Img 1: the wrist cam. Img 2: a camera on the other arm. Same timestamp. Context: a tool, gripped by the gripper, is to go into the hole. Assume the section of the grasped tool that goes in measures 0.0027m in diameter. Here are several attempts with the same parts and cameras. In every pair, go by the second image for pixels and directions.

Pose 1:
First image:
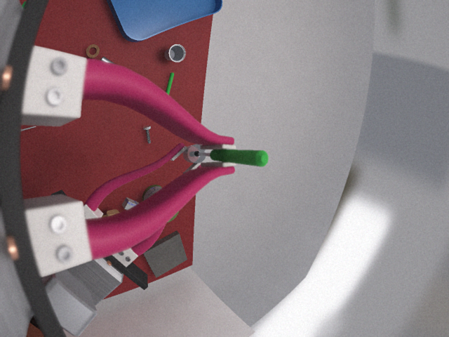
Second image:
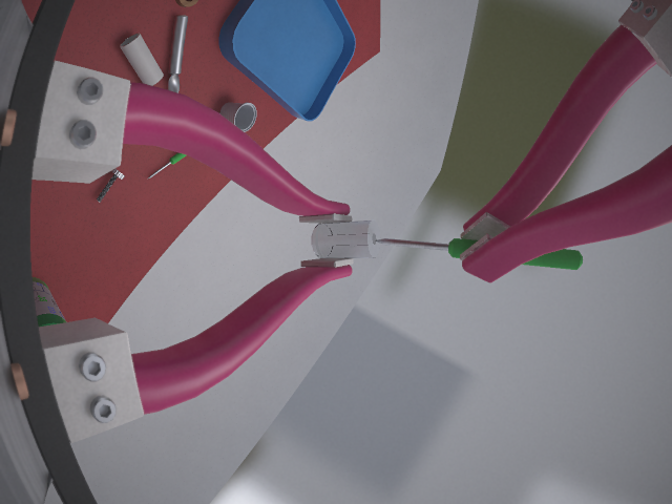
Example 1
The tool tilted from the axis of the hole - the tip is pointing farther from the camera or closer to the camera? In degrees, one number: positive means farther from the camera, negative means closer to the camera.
-4
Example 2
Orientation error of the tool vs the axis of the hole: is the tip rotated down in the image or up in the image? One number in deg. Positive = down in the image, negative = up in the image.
-7
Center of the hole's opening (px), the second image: x=374, y=239

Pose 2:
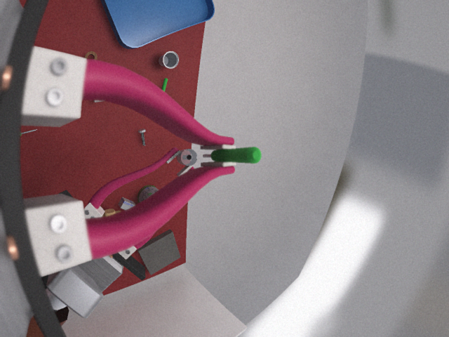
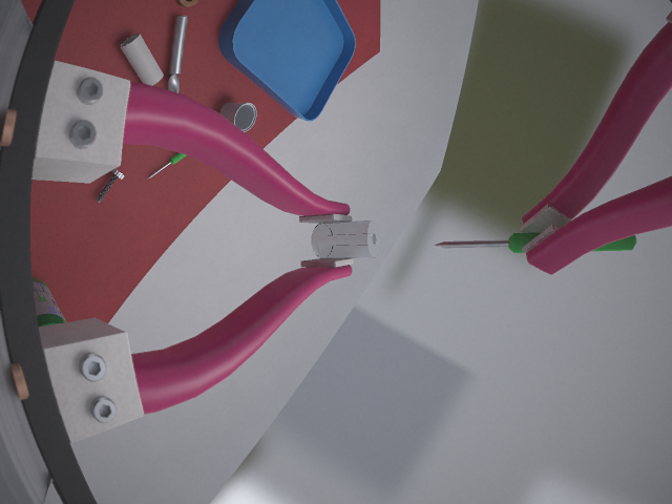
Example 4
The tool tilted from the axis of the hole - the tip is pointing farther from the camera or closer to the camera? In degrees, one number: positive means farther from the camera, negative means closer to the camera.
0
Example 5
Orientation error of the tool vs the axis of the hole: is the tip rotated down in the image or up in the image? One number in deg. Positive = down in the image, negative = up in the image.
0
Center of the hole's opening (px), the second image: x=374, y=239

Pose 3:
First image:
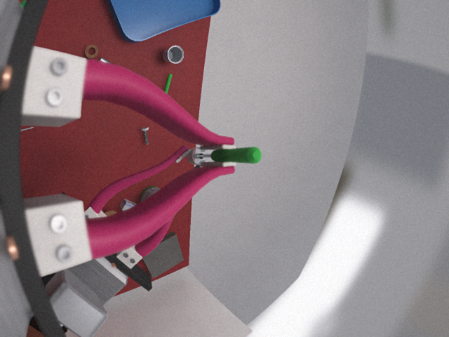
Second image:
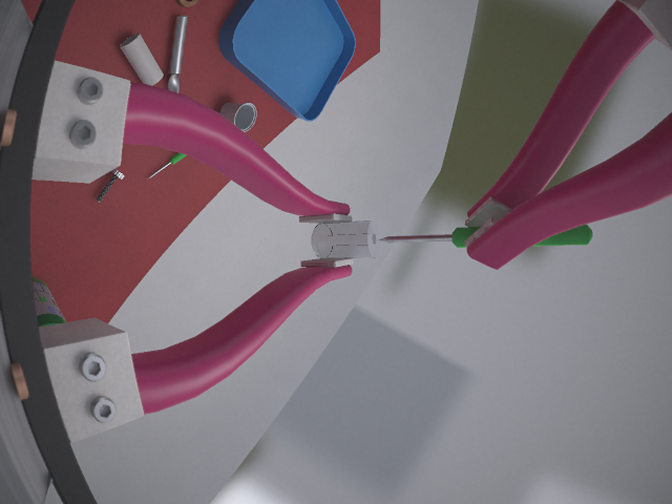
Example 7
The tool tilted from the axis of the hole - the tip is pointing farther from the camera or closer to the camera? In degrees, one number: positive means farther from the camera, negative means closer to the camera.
0
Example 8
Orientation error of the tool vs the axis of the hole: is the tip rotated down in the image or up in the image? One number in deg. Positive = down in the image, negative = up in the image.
0
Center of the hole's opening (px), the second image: x=374, y=239
